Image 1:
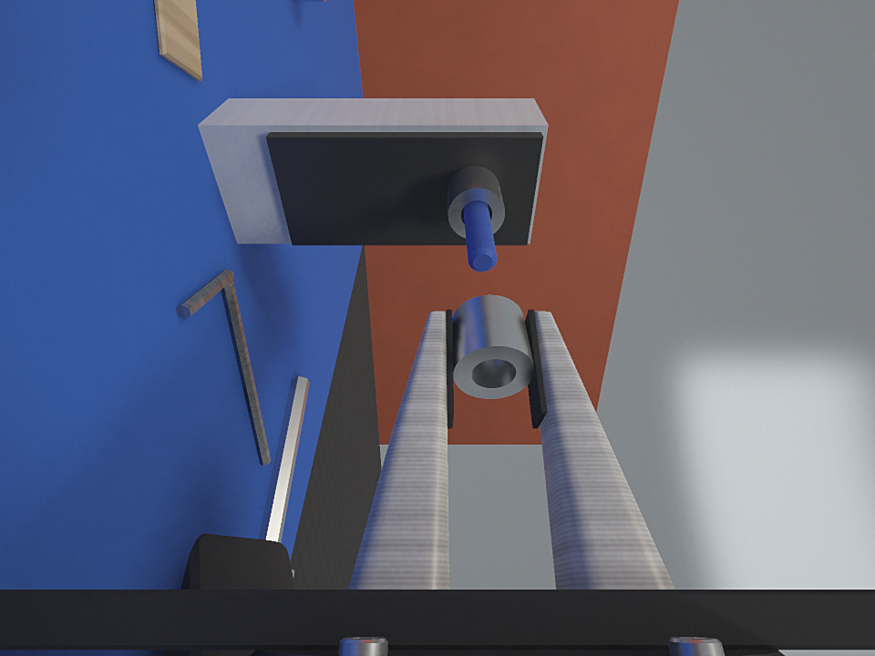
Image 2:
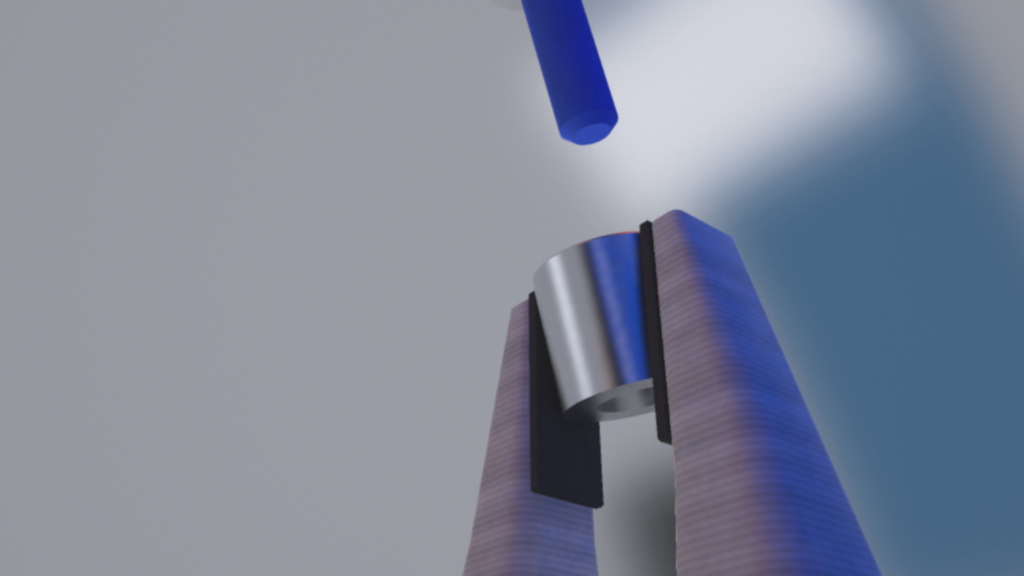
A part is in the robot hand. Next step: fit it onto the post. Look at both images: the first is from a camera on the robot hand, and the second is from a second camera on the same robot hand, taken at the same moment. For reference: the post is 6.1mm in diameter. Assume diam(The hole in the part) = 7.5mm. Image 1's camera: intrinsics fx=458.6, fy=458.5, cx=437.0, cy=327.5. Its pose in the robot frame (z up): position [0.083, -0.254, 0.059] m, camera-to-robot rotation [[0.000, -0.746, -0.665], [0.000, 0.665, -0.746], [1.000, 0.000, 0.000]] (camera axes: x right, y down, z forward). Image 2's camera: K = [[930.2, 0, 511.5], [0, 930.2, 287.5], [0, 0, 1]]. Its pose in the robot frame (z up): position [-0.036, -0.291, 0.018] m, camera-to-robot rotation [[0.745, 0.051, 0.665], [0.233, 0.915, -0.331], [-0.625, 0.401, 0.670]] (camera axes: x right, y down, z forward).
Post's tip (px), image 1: [482, 262]
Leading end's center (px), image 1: [487, 321]
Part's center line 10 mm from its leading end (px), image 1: [492, 361]
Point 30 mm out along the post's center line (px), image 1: [496, 369]
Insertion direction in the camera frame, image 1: [0.00, -0.67, 0.75]
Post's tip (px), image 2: [591, 134]
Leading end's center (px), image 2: [604, 263]
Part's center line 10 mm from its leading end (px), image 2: [631, 366]
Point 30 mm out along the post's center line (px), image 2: [680, 427]
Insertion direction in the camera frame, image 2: [-0.23, -0.91, 0.33]
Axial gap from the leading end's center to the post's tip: 14 mm
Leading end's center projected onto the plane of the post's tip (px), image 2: [565, 128]
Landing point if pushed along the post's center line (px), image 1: [481, 277]
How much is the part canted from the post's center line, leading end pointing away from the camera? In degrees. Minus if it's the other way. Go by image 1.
-2
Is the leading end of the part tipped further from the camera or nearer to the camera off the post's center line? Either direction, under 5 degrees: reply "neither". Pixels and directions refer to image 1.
neither
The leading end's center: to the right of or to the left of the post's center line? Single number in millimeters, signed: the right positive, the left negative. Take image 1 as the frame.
-1
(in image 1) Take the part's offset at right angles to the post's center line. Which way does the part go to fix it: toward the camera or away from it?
Toward the camera, 4 mm.
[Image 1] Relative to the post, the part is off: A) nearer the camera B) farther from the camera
B
